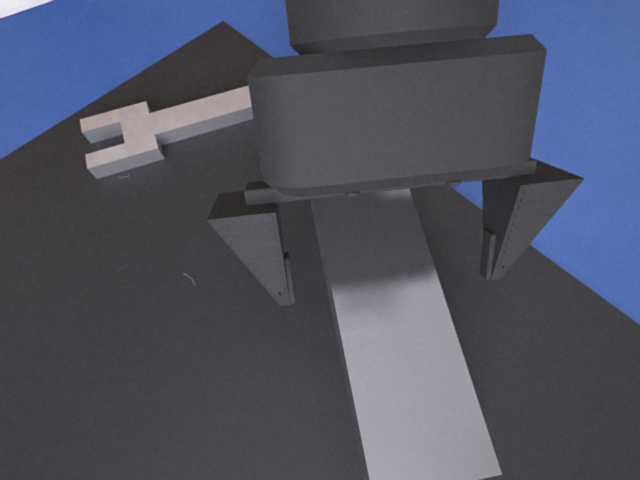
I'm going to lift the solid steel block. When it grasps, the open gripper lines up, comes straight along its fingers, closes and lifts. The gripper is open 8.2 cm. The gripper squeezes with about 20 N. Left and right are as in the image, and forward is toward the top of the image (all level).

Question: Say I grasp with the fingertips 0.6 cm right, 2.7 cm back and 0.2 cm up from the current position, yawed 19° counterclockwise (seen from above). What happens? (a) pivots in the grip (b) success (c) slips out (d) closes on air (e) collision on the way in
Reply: c
